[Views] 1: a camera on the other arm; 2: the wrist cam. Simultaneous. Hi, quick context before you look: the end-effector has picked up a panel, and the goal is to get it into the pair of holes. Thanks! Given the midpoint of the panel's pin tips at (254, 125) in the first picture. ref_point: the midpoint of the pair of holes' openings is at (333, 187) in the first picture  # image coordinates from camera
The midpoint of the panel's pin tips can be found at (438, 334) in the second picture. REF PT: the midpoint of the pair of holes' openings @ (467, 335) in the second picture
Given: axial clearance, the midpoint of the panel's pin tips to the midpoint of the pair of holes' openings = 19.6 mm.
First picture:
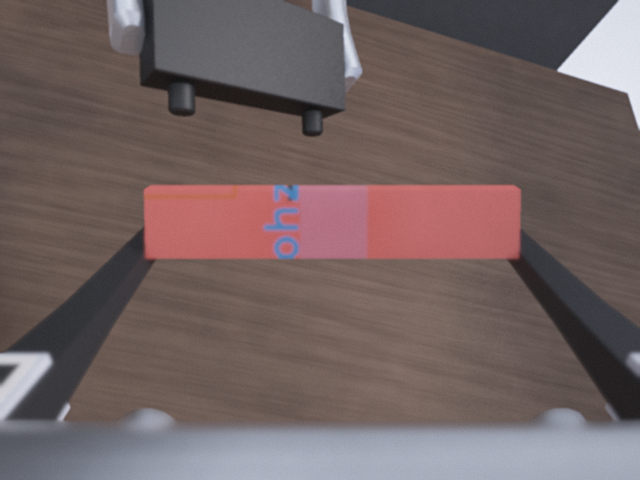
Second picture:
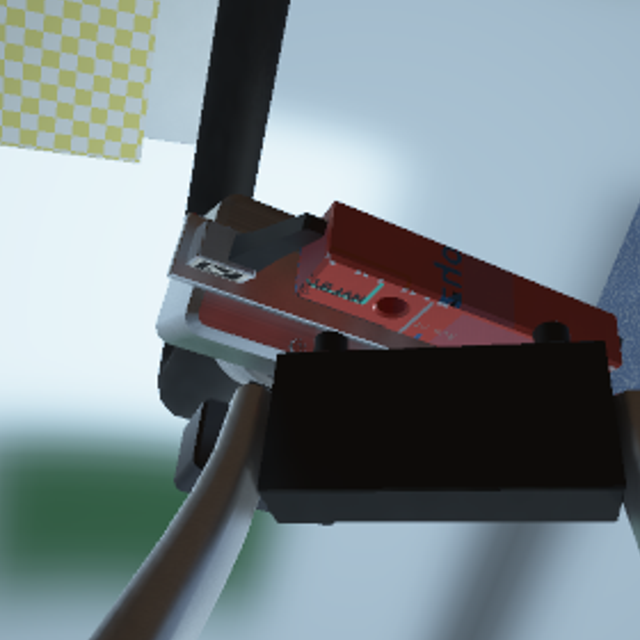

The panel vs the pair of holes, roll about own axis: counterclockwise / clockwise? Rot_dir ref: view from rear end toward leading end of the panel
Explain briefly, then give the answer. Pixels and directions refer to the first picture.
Across its leading end, its midline runs from (169, 111) to (320, 136)
Matched to the pair of holes, that would run from (170, 127) to (337, 123)
So it's rolled about 38° counterclockwise
Answer: counterclockwise
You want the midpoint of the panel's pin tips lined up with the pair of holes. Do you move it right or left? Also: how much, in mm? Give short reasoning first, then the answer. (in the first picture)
Leading end at (254, 125), pair of holes at (333, 187)
Gap along the axis ≈ 19.6 mm
Pushed straight in, it lands at (254, 193)
Its miss has a component of 78.3 px left
Scale that way ≈ 3.77 px/mm
Offset = 78.3 / 3.77 = 20.8 mm
Answer: right, 20.8 mm
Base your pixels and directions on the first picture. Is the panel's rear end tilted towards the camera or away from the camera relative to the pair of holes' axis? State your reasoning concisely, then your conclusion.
Leading end at (254, 125)
30 mm back along its center line: (251, 21)
If it were straight, that would be at (253, 19)
The difference has a component of 2.2 px away from the camera
At about 1.67 px/mm, that's 2.2 / 1.67 = 1.3 mm
Its rear end leans asin(1.3 / 30) = 2° that way, so its leading end points towards the camera
Answer: away
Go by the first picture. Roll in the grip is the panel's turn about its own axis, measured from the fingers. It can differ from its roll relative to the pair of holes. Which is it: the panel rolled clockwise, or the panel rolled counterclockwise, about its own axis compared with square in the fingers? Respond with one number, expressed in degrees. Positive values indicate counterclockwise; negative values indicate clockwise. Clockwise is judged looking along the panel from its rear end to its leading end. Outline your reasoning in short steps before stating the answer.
Across its leading end, its midline runs from (169, 111) to (320, 136)
Square in the fingers, that would run from (167, 113) to (324, 134)
So it's rolled about 5° counterclockwise
Answer: +5
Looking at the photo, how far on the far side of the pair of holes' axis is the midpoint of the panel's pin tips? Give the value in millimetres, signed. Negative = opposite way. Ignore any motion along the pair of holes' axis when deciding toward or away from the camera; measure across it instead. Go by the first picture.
+23.8
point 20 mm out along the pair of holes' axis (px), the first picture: (333, 102)
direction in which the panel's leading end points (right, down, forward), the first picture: [0.02, 1.00, 0.01]
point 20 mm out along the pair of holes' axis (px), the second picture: (468, 410)
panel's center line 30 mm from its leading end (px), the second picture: (438, 477)
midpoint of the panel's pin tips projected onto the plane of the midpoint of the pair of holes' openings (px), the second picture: (439, 254)
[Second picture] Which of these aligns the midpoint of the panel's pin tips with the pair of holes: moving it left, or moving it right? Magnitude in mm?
right, 6.1 mm
